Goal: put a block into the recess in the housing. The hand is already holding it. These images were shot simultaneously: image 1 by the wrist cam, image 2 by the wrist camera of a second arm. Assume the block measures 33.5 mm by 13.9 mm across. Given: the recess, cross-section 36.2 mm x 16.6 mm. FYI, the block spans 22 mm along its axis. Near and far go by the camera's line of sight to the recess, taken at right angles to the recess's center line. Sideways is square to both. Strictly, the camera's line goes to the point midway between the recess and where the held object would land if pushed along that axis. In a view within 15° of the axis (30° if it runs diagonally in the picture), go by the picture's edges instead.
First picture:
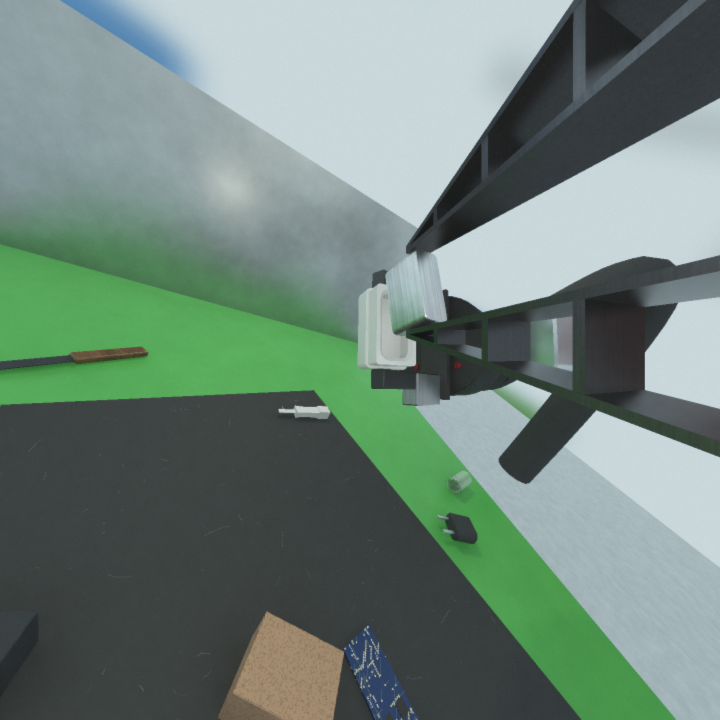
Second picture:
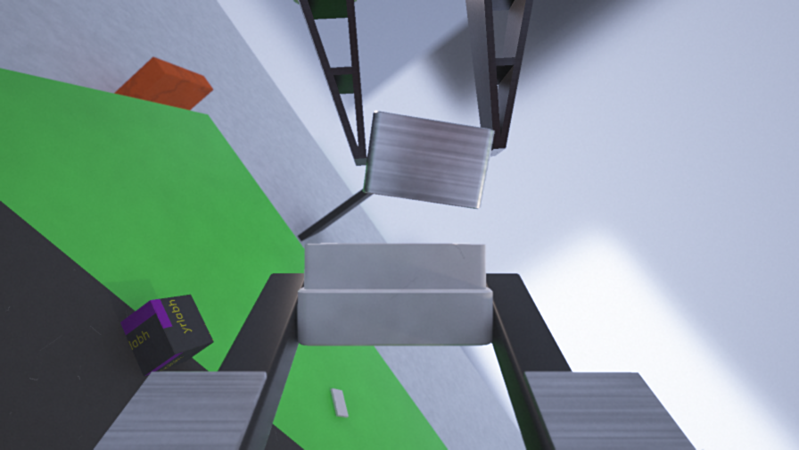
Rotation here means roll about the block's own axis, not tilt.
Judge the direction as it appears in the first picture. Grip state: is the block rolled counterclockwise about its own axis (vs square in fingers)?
no
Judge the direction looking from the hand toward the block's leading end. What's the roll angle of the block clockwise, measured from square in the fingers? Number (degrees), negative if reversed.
+2
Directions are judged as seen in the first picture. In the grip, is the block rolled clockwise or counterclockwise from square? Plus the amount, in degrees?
2° clockwise
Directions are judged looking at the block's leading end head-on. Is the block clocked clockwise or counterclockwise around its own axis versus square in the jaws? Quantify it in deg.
2° counterclockwise
